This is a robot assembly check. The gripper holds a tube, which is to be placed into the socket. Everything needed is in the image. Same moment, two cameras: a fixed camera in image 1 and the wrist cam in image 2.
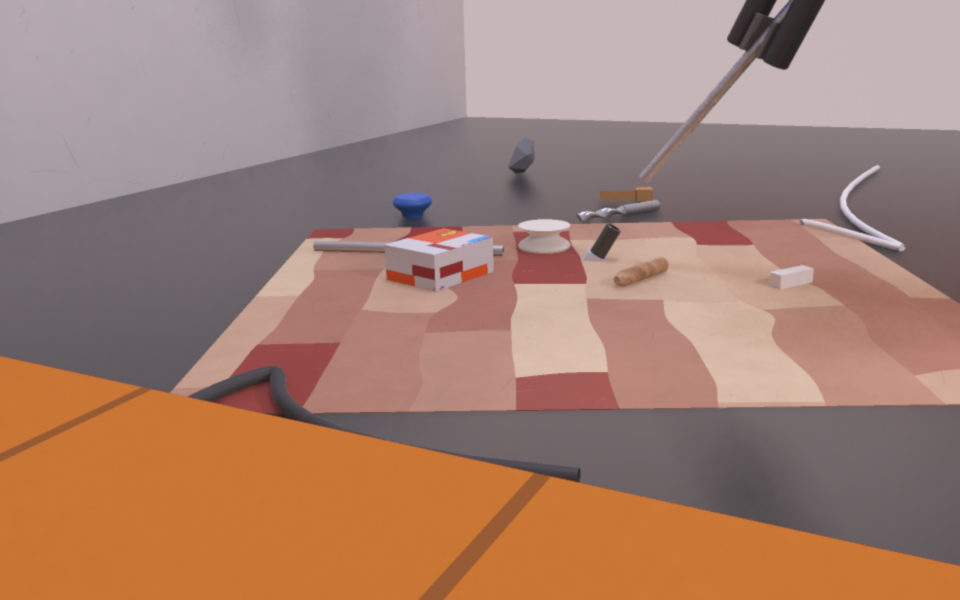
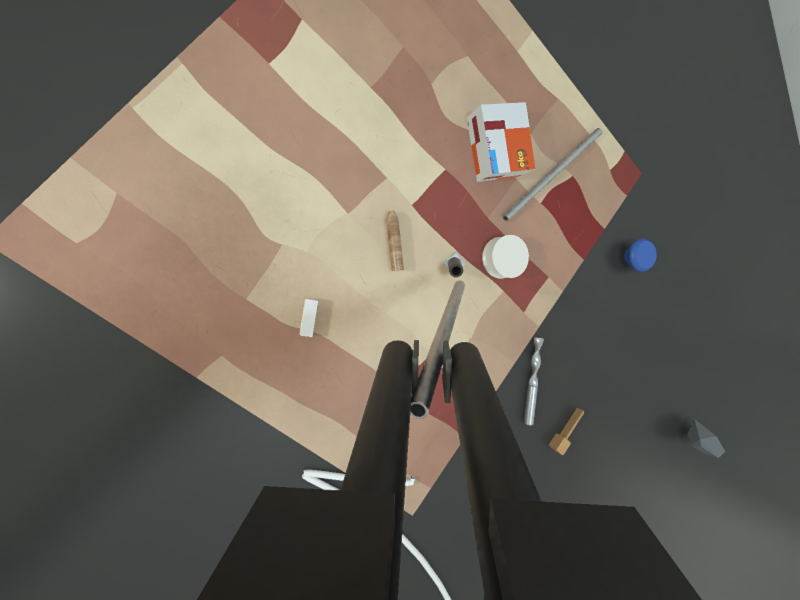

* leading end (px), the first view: (643, 178)
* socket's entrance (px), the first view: (614, 227)
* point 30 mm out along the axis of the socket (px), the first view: (638, 186)
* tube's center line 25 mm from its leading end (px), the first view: (670, 148)
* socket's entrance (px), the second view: (456, 270)
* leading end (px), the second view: (459, 285)
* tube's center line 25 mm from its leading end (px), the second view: (455, 298)
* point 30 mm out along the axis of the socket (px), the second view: (459, 283)
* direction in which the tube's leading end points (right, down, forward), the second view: [0.27, -0.35, 0.90]
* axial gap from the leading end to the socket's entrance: 36 mm
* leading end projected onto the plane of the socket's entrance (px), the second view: (455, 270)
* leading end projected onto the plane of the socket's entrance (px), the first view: (614, 227)

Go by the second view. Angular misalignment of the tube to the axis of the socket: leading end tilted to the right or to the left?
right

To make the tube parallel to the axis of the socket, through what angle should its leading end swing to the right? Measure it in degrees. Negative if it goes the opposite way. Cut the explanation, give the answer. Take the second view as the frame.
-11

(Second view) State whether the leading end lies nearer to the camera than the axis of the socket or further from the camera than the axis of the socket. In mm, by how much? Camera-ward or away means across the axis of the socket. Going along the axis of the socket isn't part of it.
1 mm nearer

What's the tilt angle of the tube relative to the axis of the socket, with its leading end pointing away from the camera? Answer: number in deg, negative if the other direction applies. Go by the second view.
4

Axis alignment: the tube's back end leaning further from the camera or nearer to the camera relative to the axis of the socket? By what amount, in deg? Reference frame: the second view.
4 deg nearer
